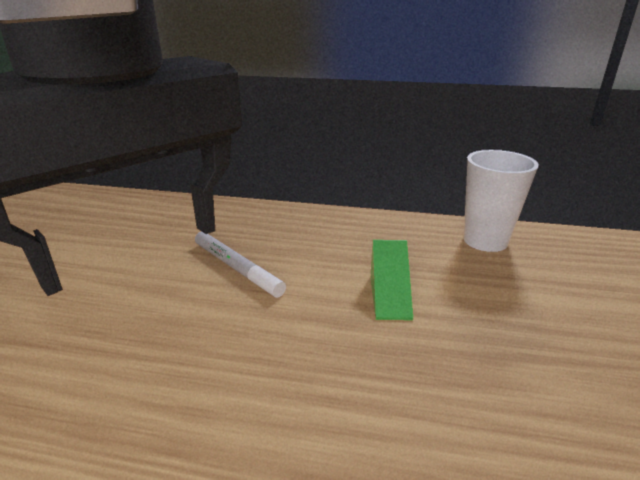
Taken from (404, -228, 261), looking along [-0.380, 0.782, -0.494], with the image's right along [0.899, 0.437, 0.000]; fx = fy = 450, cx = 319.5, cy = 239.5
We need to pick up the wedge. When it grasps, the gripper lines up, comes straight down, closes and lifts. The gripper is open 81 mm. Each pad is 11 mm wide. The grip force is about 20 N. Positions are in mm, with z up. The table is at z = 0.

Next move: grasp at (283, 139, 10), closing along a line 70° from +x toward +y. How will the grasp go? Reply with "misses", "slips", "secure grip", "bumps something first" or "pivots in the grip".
slips
